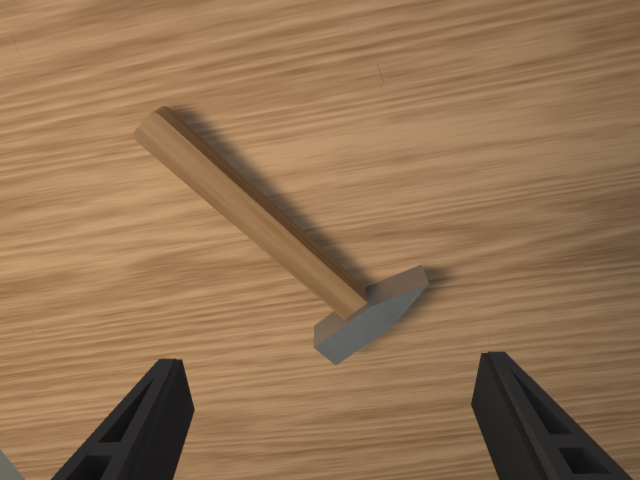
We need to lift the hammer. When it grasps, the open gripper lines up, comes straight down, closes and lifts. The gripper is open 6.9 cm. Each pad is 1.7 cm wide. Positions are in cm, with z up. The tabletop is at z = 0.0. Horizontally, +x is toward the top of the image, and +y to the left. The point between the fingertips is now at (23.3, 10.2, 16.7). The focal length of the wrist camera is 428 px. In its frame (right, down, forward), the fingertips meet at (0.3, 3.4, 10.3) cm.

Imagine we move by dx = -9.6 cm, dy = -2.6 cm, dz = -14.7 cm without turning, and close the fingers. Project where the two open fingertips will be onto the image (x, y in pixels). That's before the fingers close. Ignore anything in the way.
(311, 314) and (417, 311)

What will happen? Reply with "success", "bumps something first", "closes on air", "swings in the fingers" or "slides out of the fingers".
success
